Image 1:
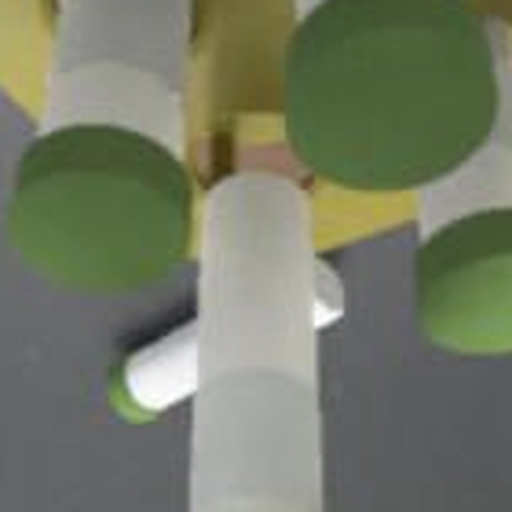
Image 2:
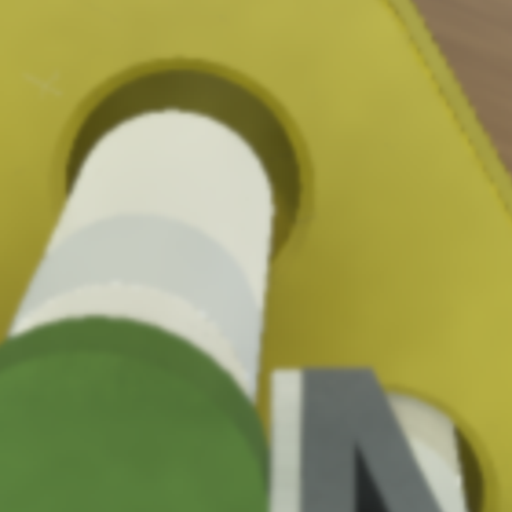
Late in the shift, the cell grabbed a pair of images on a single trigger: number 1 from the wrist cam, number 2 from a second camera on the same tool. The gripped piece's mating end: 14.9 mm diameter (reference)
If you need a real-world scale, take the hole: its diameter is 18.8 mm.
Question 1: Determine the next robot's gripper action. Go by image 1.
It's lined up and straight, so slide it straight in.
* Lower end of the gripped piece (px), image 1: (256,205)
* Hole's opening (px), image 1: (255,169)
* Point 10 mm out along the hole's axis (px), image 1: (255,221)
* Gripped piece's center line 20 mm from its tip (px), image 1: (256,322)
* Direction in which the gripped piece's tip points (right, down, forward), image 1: [0.00, -0.84, 0.55]
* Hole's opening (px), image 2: (182,190)
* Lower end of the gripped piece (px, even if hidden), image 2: (174,205)
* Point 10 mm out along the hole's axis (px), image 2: (174,221)
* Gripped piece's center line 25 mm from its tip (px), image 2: (150,298)
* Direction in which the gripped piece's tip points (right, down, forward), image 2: [0.00, -0.35, 0.94]
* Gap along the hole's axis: 6.7 mm
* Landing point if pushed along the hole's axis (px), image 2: (180,185)
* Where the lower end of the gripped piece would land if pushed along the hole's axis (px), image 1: (256,171)
